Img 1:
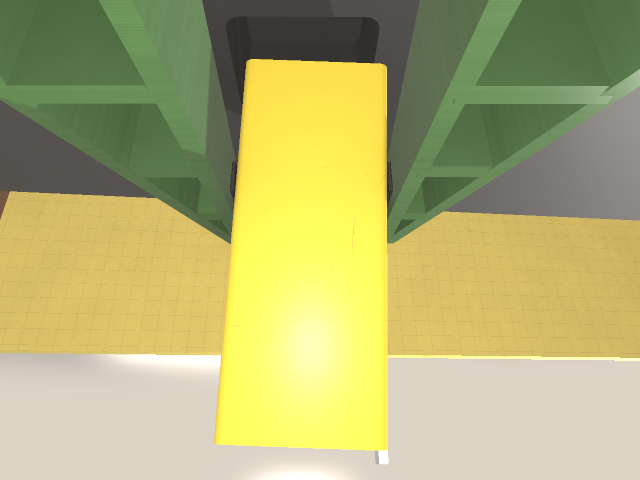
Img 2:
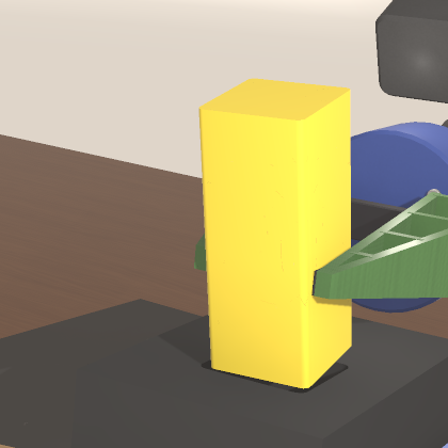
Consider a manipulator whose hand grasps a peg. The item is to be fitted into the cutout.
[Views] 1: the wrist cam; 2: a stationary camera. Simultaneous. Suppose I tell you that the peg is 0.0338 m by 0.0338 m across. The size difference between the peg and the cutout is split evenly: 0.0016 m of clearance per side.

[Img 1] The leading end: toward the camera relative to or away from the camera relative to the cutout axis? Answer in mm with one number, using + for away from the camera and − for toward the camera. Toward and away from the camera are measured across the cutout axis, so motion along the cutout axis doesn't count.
3
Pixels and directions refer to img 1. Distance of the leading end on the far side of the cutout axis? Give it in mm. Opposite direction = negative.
3
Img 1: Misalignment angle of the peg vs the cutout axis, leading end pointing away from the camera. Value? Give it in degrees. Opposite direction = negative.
-11
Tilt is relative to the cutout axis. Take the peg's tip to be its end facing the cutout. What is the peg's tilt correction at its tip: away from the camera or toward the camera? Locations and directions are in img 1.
The tip needs 11° away from the camera.
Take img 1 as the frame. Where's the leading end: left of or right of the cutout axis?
Right
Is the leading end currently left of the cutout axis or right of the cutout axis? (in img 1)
Right
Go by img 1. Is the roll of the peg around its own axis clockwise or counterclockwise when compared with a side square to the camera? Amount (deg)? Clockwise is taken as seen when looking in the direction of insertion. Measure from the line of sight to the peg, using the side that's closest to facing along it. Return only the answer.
Counterclockwise, 1°
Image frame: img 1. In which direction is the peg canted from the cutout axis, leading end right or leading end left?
Right
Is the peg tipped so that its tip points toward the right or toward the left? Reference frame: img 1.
Its tip points toward the right.
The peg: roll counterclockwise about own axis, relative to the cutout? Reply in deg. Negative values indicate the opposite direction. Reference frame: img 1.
0
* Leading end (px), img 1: (316, 100)
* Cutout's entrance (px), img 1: (303, 76)
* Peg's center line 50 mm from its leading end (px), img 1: (308, 282)
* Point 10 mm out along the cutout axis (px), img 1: (303, 105)
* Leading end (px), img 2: (281, 355)
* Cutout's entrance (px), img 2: (275, 366)
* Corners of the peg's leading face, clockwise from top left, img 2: (208, 367), (258, 324), (353, 343), (307, 389)
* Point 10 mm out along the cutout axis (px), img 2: (278, 336)
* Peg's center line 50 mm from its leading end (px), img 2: (278, 207)
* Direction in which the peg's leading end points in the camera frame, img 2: [0.06, 0.92, 0.39]
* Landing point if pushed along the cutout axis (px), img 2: (280, 371)
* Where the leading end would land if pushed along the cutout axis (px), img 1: (316, 85)
